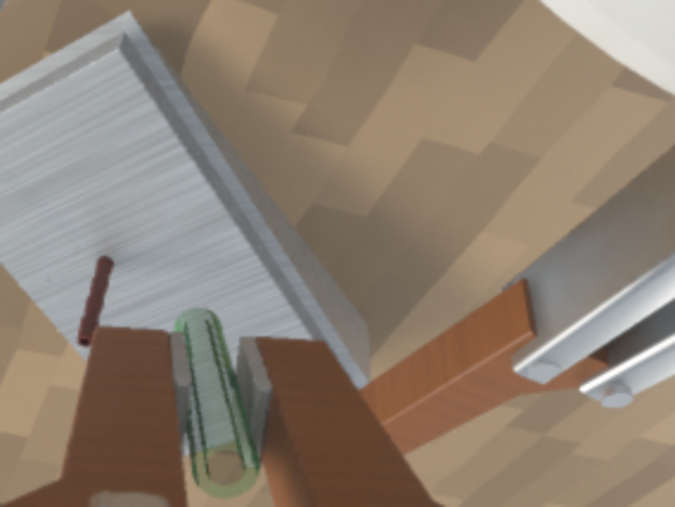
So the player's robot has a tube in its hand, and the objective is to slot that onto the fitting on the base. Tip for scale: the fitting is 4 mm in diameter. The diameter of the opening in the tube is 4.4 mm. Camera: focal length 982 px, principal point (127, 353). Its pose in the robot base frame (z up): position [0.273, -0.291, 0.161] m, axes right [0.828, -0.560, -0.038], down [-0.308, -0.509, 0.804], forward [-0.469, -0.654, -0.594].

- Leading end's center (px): (197, 330)
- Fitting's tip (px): (84, 342)
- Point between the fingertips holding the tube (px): (207, 369)
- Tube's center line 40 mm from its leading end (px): (220, 442)
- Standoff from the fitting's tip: 30.0 mm
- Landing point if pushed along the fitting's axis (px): (214, 216)
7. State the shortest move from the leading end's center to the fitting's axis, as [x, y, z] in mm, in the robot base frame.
[-39.0, -14.8, 3.0]
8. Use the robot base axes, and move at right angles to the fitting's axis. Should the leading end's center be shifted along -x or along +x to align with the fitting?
-x
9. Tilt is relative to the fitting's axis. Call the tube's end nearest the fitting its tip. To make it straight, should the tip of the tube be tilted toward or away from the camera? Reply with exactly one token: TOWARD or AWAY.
TOWARD
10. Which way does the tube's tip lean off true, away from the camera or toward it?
Away
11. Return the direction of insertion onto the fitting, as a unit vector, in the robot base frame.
[0.00, -0.20, -0.98]
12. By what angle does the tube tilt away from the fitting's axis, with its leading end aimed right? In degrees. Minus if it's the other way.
-4
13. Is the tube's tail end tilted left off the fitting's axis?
No
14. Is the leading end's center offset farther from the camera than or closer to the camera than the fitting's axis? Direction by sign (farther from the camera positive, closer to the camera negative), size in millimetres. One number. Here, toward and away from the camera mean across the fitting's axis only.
-37.2
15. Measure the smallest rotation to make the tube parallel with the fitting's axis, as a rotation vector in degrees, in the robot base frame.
[15, -19, 4]
